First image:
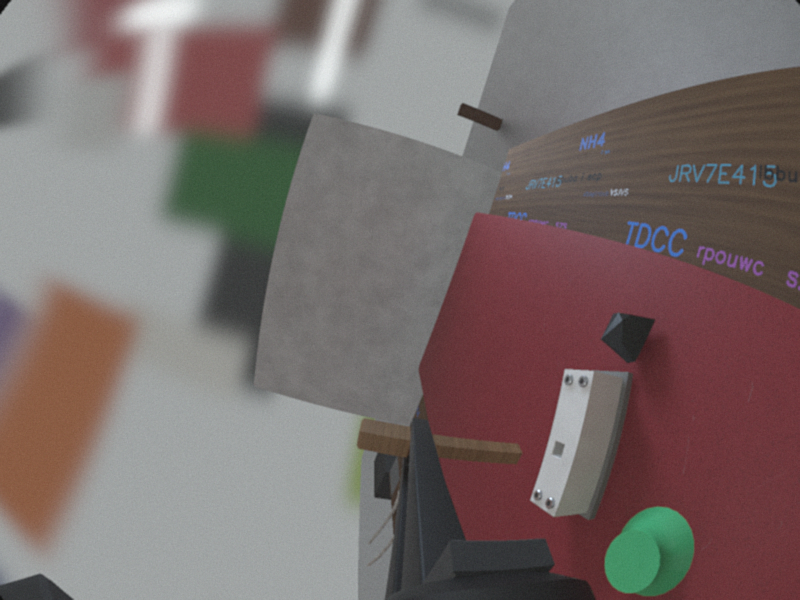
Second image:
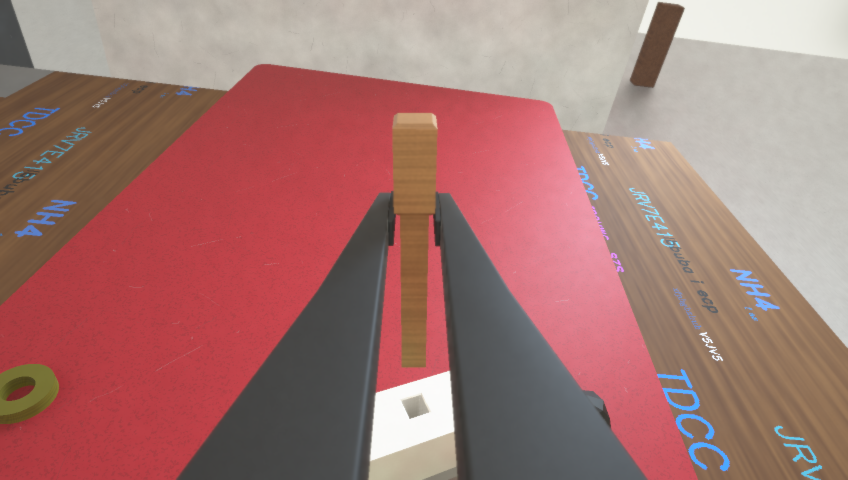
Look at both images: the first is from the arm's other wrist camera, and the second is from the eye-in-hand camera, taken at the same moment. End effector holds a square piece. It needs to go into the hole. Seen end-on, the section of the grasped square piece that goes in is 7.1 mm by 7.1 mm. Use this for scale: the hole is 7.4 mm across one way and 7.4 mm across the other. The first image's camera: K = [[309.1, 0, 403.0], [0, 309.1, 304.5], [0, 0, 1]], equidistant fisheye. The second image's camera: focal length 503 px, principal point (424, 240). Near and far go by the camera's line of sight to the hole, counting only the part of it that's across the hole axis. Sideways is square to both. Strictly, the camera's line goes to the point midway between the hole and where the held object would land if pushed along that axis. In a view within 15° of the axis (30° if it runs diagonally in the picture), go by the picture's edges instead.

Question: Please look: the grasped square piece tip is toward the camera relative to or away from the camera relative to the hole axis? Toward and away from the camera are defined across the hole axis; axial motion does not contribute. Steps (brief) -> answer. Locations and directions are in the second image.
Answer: The second image: tip at (413, 359), hole at (415, 405)
The first image: tip at (517, 454), hole at (558, 449)
Let g be the gap along the axis, d the offset away from the second image's camera, and s the offset to the right in the second image
s ≈ -2.9 mm
In the second image it looks 13.1 mm out along the axis: 0.58 g + 0.81 d + 0.01 s = 13.1
In the first image it looks 3.4 mm across the axis (down is positive): -0.7 d - 0.72 s = 3.4
Solving: g = 25.3 mm, d = -1.9 mm
Answer: Toward

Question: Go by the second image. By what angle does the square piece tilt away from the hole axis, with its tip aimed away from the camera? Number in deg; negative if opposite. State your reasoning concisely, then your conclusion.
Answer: If it were straight, the square piece would be seen about 40° from end-on
It's seen about 46° from end-on
Its tail end leans 46 - 40 = 6° away from the camera, so its tip points toward the camera
Answer: -6

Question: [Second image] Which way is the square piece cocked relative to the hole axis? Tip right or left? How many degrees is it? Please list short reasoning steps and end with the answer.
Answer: Tip at (413, 359)
50 mm back along its center line: (414, 211)
If it were straight, that would be at (434, 224)
The difference has a component of 22.4 px left
At about 4.04 px/mm, that's 22.4 / 4.04 = 5.5 mm
Its tail end leans asin(5.5 / 50) = 6° that way, so its tip points right
Answer: 6 degrees right

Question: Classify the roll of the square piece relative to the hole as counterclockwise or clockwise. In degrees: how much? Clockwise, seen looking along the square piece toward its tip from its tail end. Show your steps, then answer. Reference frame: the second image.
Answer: Across its tip, its midline runs from (402, 359) to (425, 359)
Matched to the hole, that would run from (402, 362) to (424, 355)
So it's rolled about 24° clockwise
Answer: 24 degrees clockwise
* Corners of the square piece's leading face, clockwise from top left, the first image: (518, 443), (522, 453), (516, 464), (512, 454)
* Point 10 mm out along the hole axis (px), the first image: (543, 448)
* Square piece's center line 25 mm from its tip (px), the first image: (468, 449)
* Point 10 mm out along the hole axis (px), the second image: (418, 387)
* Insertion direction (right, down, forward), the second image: [-0.11, 0.80, 0.59]
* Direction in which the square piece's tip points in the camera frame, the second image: [-0.01, 0.86, 0.51]
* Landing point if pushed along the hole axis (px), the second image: (406, 409)
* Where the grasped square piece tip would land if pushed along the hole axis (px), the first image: (556, 456)
